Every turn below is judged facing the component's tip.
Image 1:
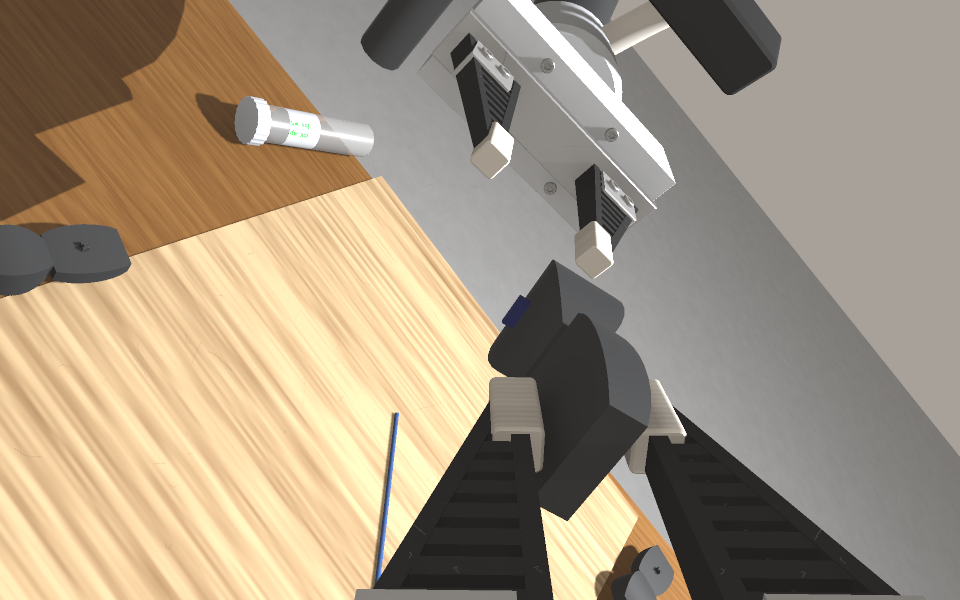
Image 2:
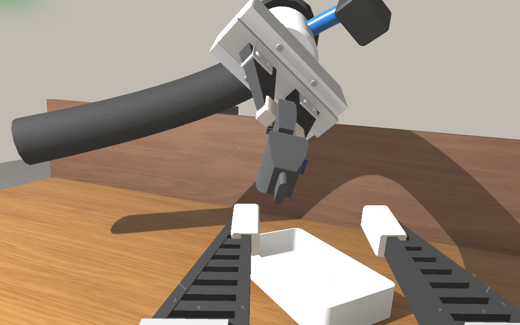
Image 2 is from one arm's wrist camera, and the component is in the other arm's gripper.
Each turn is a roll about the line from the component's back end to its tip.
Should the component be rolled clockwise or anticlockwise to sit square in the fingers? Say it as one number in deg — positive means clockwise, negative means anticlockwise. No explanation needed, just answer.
32

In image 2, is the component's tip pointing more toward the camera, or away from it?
toward
